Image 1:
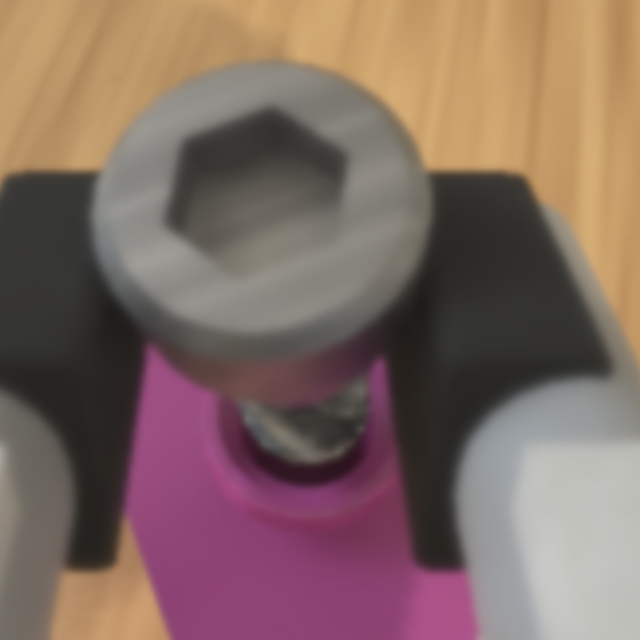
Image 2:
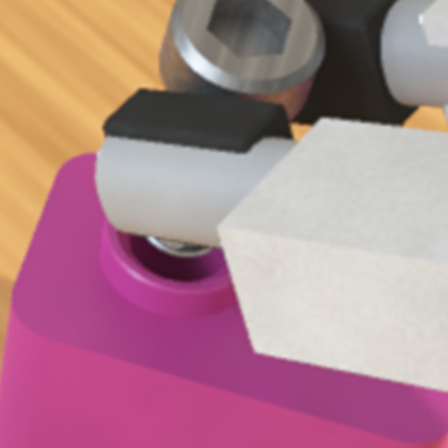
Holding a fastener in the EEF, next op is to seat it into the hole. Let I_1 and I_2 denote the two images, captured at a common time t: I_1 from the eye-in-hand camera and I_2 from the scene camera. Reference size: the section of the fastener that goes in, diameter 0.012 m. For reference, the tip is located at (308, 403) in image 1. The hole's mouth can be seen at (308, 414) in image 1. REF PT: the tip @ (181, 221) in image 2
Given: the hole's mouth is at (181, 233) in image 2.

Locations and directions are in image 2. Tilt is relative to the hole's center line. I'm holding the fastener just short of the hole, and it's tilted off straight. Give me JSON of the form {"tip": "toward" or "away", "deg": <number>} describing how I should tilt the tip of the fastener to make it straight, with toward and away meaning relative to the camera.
{"tip": "toward", "deg": 9}

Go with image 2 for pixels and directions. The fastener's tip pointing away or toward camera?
away

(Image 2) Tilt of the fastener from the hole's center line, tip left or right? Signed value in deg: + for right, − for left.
-4
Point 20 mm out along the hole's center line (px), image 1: (318, 316)
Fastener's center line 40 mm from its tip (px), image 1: (262, 212)
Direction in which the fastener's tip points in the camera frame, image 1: [0.11, 0.32, 0.94]
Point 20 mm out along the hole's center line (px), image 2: (203, 128)
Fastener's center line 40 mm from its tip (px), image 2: (244, 39)
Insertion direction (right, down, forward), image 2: [-0.05, 0.75, 0.66]
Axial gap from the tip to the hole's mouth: 2.2 mm
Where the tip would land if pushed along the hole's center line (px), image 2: (179, 232)
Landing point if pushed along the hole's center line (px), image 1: (307, 411)
